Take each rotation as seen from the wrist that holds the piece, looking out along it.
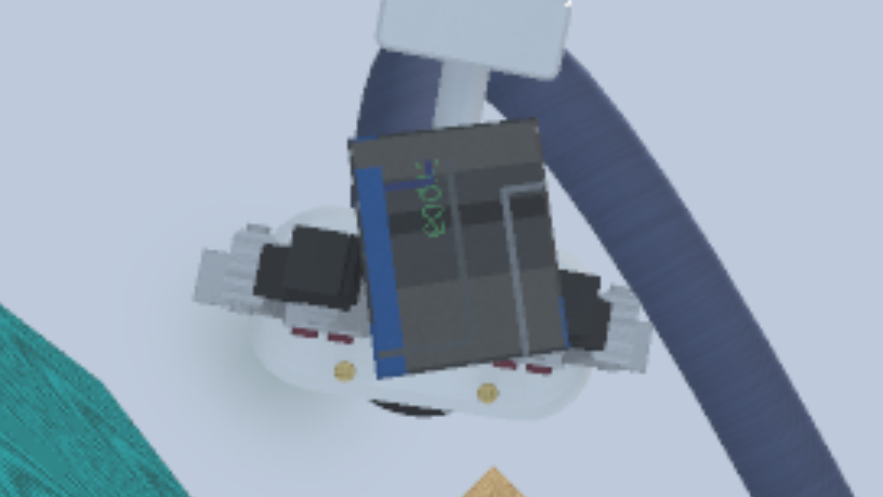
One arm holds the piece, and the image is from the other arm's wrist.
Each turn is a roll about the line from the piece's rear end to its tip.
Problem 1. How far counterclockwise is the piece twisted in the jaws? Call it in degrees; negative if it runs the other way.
-18
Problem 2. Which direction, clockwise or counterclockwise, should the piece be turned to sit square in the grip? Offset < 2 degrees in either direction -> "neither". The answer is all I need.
Counterclockwise
